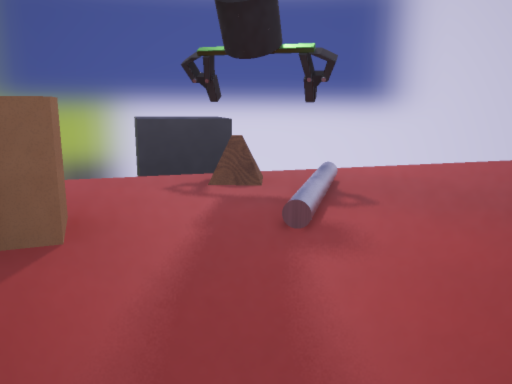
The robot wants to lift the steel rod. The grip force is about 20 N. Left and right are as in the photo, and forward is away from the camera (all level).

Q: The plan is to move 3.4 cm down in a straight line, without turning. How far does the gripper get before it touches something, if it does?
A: All the way
